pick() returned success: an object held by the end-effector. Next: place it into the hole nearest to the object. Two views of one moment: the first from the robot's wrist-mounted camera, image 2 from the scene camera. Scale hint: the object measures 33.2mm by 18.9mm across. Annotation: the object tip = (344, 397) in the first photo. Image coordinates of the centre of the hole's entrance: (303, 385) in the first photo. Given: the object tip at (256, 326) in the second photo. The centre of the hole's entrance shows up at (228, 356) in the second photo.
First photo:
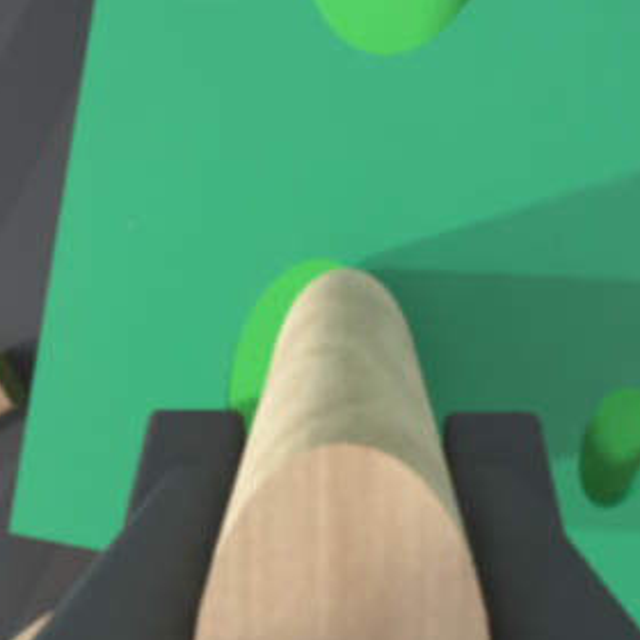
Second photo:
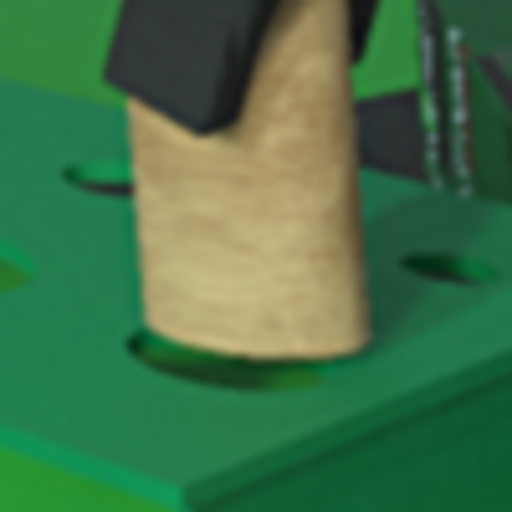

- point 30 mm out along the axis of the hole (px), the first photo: (292, 451)
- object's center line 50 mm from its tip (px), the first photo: (343, 536)
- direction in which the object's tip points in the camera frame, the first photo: [0.00, -0.19, 0.98]
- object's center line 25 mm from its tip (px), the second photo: (242, 144)
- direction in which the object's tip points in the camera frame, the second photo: [0.09, 0.97, 0.21]
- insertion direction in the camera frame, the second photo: [0.09, 0.97, 0.21]
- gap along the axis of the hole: 2 mm
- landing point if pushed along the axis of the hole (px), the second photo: (257, 344)
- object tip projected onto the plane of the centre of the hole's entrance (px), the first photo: (344, 392)
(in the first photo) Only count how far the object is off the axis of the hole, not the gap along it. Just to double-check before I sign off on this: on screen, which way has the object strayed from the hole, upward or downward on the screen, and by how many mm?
Downward, 1 mm
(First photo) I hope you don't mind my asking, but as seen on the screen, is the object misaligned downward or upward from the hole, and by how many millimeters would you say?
Downward, 1 mm
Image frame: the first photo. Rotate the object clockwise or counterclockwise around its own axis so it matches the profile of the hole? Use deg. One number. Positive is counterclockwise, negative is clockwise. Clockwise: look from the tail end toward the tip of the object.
-11
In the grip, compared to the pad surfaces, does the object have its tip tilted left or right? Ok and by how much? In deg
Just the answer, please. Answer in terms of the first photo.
0°
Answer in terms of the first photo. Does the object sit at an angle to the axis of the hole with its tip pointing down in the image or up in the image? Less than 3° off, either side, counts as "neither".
neither
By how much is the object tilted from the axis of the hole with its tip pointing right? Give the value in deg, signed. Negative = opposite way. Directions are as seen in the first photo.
0
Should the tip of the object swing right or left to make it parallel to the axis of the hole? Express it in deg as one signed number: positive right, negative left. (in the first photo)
0
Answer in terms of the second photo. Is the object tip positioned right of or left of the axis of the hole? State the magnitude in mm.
right, 4 mm
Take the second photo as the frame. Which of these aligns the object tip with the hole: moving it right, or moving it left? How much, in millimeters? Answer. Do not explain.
left, 4 mm
